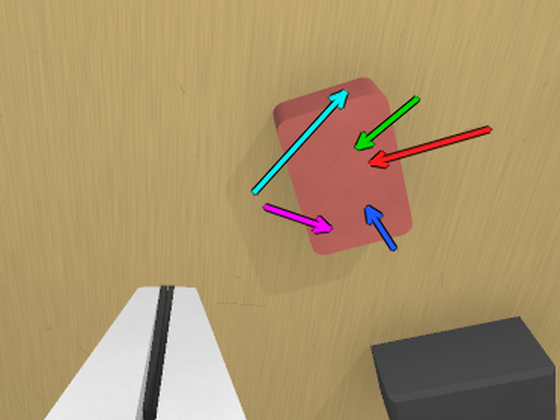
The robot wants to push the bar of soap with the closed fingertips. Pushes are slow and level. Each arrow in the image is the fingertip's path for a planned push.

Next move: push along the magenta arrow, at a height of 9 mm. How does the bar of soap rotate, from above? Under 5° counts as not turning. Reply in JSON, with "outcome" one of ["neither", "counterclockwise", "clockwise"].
{"outcome": "counterclockwise"}
